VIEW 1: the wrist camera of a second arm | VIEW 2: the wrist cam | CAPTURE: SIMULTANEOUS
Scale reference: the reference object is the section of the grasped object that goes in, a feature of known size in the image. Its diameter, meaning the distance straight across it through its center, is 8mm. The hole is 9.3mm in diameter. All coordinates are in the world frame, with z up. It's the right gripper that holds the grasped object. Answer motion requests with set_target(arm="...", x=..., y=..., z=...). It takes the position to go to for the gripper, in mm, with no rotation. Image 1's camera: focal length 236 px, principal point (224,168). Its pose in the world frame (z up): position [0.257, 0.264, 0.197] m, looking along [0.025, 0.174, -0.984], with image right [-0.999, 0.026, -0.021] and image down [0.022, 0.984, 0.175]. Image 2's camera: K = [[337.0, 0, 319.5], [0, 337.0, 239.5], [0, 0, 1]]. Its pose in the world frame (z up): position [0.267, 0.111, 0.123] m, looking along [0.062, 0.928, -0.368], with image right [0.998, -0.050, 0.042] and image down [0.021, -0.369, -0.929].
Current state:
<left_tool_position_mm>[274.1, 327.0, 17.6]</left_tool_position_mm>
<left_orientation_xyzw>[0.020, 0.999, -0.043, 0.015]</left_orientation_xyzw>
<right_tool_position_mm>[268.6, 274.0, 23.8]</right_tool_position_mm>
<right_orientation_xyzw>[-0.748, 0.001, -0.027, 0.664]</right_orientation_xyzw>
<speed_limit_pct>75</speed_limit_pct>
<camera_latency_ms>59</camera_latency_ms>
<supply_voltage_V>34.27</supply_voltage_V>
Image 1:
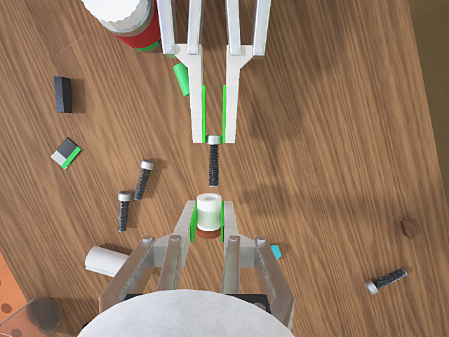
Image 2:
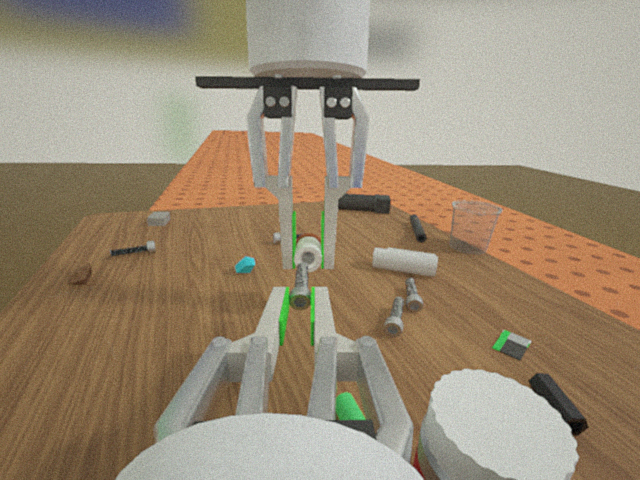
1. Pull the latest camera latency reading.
59 ms
